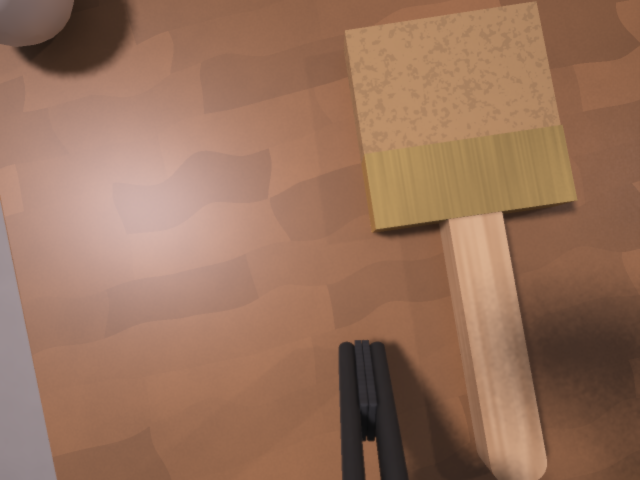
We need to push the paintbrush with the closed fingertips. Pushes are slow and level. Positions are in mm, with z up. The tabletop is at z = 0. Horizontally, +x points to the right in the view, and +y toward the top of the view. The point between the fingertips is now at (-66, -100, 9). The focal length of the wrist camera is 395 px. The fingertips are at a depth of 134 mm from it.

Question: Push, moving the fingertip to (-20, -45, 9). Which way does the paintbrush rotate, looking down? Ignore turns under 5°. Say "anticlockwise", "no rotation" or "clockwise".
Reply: anticlockwise
